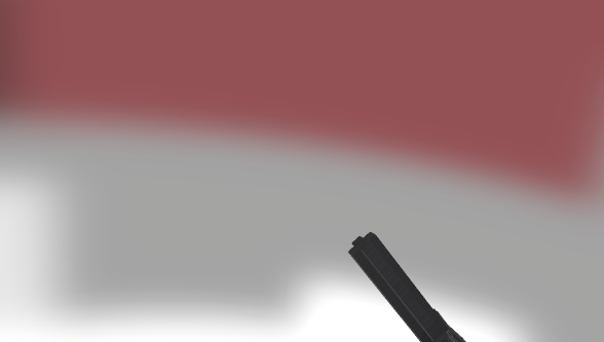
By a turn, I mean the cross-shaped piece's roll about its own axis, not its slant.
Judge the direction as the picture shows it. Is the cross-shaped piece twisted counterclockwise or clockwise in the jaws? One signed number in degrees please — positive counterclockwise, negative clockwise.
+19
